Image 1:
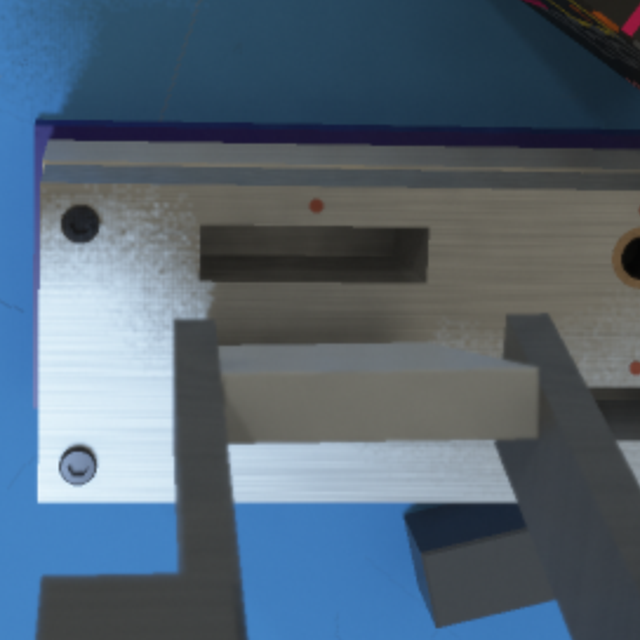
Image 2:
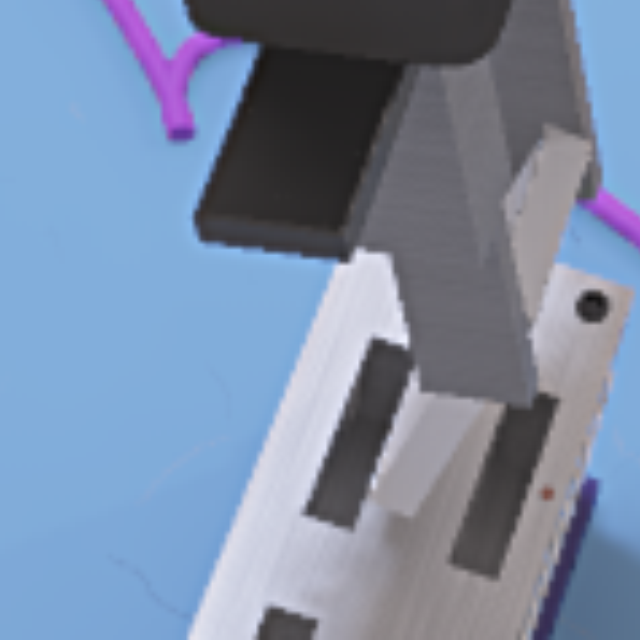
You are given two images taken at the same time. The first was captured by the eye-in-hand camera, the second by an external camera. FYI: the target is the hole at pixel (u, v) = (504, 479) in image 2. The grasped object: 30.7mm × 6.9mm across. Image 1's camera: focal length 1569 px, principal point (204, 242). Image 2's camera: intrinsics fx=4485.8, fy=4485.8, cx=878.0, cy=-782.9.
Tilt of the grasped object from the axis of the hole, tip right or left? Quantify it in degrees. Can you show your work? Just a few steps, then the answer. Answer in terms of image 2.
Tip at (419, 421)
50 mm back along its center line: (520, 256)
If it were straight, that would be at (460, 245)
The difference has a component of 60.7 px right
At about 7.09 px/mm, that's 60.7 / 7.09 = 8.6 mm
Its rear end leans asin(8.6 / 50) = 10° that way, so its tip points left
Final answer: left, 10°
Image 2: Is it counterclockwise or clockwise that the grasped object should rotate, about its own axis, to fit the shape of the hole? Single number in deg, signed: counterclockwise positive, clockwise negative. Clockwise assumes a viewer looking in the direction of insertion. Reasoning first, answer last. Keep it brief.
Across its tip, its midline runs from (397, 412) to (440, 430)
Matched to the hole, that would run from (398, 412) to (440, 430)
So it's rolled about 2° counterclockwise
Final answer: -2
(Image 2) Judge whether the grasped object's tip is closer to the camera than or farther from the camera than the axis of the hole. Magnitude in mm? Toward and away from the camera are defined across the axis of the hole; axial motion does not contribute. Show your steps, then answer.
Image 2: tip at (419, 421), hole at (504, 479)
Image 1: tip at (314, 369), hole at (314, 254)
Let g be the gap along the axis, d the offset away from image 2's camera, and s the offset to the right in image 2
s ≈ -14.5 mm
In image 2 it looks 4.9 mm out along the axis: 0.48 g + 0.88 d + 0.02 s = 4.9
In image 1 it looks 11.5 mm out along the axis: 0.21 g - 0.61 d - 0.76 s = 11.5
Solving: g = 7.5 mm, d = 1.8 mm
Final answer: farther, 1.8 mm
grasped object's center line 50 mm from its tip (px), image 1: (367, 398)
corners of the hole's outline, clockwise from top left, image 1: (200, 224), (429, 227), (426, 283), (199, 281)
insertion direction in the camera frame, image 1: [-0.07, -0.15, 0.99]
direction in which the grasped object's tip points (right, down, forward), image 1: [-0.04, 0.02, 1.00]
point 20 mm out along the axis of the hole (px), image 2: (522, 413)
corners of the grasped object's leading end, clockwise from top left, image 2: (427, 327), (469, 344), (411, 519), (367, 501)
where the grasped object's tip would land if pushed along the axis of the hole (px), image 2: (413, 445)
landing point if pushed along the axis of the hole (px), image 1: (307, 357)
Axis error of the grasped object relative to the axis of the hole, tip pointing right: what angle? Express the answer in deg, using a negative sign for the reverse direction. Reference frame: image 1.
2
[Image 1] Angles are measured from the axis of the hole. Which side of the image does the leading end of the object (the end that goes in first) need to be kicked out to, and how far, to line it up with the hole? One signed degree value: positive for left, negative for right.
2°
